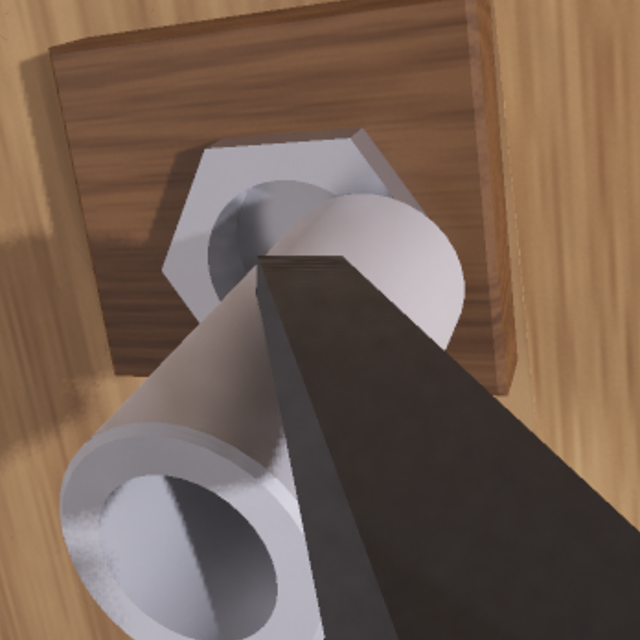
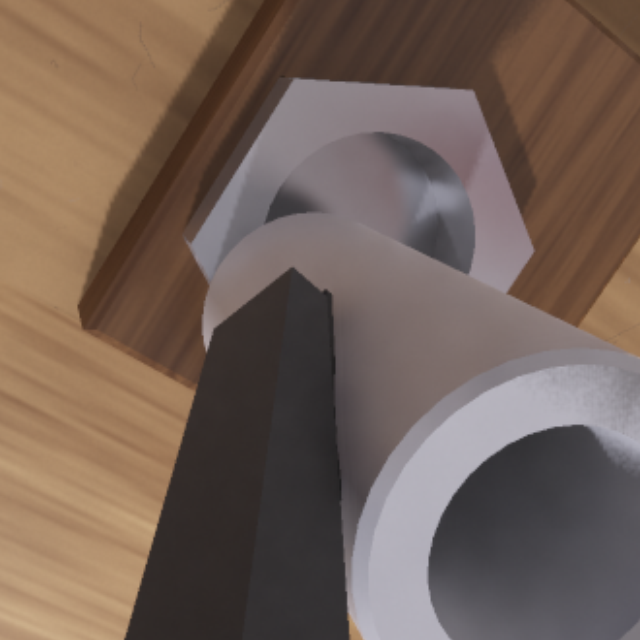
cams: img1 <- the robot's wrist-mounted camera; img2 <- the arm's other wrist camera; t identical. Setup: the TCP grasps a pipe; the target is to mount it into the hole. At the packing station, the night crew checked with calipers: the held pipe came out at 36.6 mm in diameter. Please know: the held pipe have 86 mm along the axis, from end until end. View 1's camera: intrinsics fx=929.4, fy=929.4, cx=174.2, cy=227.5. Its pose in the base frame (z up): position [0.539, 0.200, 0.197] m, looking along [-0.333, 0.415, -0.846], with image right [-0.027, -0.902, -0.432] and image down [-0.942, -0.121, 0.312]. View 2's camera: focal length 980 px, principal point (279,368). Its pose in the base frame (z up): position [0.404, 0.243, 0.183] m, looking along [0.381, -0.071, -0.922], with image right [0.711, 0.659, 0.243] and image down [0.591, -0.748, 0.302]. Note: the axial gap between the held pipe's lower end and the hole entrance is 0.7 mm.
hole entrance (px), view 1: (292,269)
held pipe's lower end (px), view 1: (368,281)
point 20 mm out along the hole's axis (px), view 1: (258,306)
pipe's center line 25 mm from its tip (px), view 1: (332,337)
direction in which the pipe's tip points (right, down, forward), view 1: [0.43, -0.34, 0.83]
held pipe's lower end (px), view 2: (309,320)
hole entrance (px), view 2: (370,247)
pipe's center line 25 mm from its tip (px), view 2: (352,361)
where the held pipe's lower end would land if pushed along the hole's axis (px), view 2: (308,319)
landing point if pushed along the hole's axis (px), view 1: (369,280)
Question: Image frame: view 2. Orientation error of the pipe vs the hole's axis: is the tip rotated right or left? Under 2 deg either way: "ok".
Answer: ok
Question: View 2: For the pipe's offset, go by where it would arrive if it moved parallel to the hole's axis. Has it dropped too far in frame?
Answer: Yes
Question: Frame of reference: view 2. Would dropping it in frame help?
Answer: No
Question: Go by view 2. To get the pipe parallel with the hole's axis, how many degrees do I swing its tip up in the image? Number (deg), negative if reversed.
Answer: 1
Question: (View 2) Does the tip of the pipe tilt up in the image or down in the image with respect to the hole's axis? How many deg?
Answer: 1 deg down
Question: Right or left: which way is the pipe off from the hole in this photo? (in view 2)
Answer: It's off to the left.
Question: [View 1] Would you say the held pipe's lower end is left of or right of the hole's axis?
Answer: right
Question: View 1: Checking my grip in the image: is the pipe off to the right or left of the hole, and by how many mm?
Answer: Right, 16.0 mm
